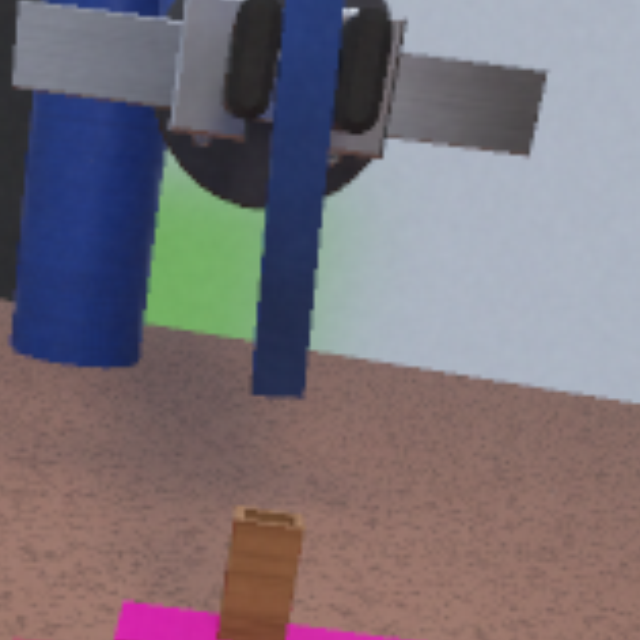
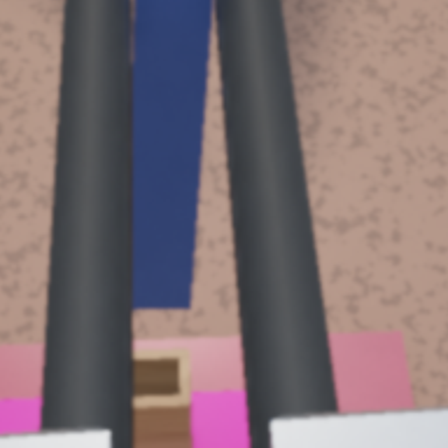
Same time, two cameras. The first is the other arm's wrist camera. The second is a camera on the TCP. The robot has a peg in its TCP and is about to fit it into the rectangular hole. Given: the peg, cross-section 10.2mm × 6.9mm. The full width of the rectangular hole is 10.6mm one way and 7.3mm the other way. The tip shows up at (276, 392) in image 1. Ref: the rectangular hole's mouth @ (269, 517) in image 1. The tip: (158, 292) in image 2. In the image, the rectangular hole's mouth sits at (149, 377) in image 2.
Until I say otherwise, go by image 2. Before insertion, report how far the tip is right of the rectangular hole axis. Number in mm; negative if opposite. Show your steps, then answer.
Tip at (158, 292), rectangular hole at (149, 377)
Gap along the axis ≈ 25.3 mm
Pushed straight in, it lands at (164, 377)
Its miss has a component of 14.5 px right
Scale that way ≈ 5.73 px/mm
Offset = 14.5 / 5.73 = 2.5 mm
=> 2.5
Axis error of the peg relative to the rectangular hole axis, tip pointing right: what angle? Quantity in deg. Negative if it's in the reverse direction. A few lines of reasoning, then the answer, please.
Tip at (158, 292)
50 mm back along its center line: (170, 55)
If it were straight, that would be at (144, 74)
The difference has a component of 27.4 px right
At about 7.37 px/mm, that's 27.4 / 7.37 = 3.7 mm
Its top leans asin(3.7 / 50) = 4° that way, so its tip points left
=> -4
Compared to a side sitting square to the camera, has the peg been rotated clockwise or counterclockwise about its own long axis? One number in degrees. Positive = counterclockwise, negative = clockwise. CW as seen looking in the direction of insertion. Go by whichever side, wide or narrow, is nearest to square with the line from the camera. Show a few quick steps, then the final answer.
Across its tip, its midline runs from (127, 292) to (190, 291)
Square to the camera, that would run from (127, 291) to (190, 293)
So it's rolled about 3° counterclockwise
=> 3
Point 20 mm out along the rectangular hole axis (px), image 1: (285, 420)
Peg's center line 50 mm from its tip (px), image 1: (302, 121)
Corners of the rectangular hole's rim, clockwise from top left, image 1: (243, 508), (294, 515), (296, 525), (244, 518)
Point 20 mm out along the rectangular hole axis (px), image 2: (144, 311)
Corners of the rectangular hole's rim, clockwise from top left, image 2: (120, 359), (180, 357), (180, 395), (119, 397)
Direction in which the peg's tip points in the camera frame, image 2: [-0.07, 0.80, 0.59]
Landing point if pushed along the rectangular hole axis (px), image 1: (257, 515)
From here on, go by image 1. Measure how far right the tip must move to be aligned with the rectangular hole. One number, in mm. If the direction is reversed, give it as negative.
2.5
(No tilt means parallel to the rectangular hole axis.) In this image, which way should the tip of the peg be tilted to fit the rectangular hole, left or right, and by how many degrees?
Left, 4 degrees
